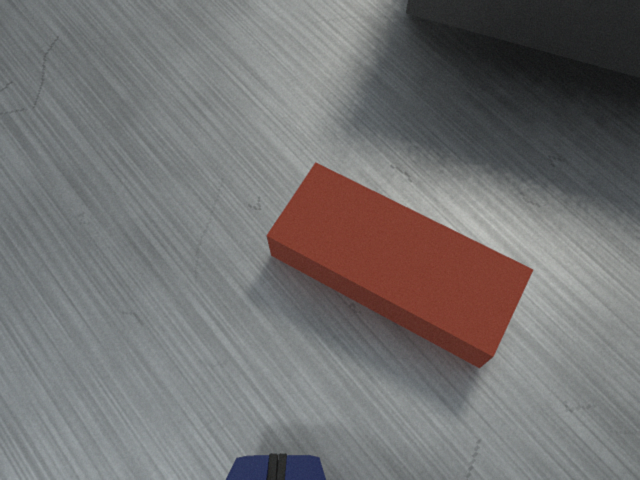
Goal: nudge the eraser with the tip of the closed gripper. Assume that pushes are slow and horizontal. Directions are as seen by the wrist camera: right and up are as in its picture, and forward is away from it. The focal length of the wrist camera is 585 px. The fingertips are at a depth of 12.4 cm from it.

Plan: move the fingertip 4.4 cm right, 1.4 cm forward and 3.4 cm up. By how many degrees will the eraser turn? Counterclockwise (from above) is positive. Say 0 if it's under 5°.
24

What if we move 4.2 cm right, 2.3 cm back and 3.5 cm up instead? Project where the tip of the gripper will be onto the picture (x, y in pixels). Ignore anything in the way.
[513, 316]

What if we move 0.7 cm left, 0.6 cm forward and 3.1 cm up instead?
[249, 318]

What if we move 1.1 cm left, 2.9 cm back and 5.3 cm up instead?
[201, 210]
